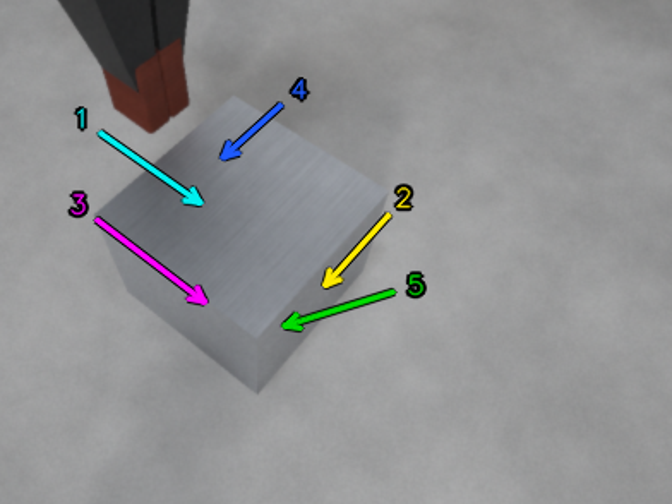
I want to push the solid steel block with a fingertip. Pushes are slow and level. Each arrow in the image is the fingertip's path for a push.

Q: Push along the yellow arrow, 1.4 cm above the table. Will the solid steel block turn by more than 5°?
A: Yes
